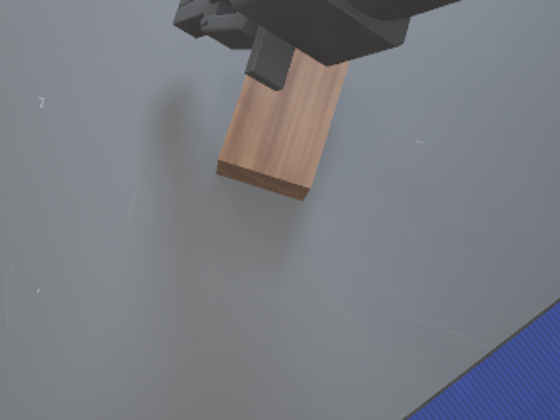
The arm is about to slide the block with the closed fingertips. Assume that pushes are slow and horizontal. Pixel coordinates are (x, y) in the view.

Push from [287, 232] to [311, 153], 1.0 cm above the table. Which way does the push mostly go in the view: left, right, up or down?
up

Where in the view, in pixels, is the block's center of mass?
[282, 116]

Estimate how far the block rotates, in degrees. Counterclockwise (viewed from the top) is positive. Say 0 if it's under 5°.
22
